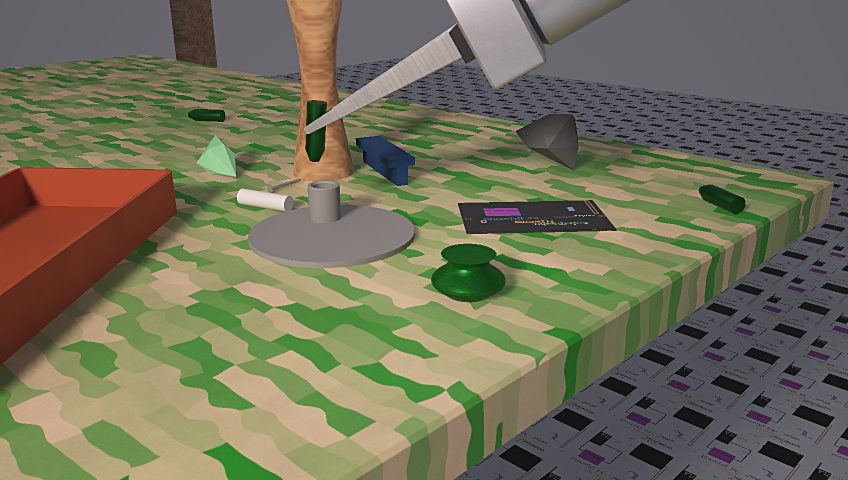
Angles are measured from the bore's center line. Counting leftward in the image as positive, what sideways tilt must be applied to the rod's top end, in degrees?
5°
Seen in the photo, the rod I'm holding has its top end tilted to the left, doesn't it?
No
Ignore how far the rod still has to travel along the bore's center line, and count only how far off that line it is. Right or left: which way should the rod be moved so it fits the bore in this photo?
right
